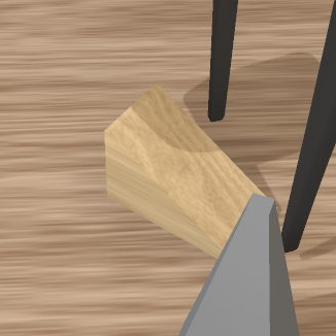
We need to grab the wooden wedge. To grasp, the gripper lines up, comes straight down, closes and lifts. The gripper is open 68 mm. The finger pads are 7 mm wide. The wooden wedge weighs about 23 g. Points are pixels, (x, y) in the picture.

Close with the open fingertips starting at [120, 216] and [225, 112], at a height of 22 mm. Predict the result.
It's held firmly, and lifts cleanly.
